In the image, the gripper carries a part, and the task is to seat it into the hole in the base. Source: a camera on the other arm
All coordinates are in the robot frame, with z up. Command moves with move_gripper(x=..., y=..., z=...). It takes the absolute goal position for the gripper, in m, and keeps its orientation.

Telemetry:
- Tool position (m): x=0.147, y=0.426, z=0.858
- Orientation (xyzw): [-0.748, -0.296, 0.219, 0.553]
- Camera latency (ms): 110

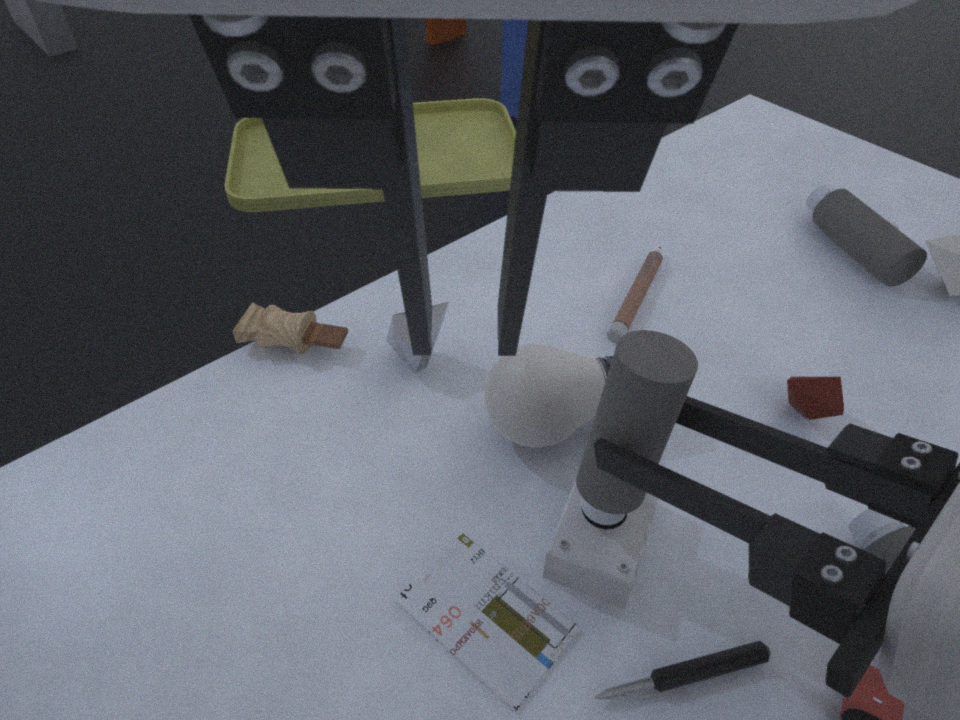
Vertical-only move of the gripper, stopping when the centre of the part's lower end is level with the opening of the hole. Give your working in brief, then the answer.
Now at x=0.147, y=0.426, z=0.858
Move by x=0.000, y=0.000, z=-0.004
x: 0.147 + 0.000 = 0.147
y: 0.426 + 0.000 = 0.426
z: 0.858 - 0.004 = 0.854
Final answer: move_gripper(x=0.147, y=0.426, z=0.854)
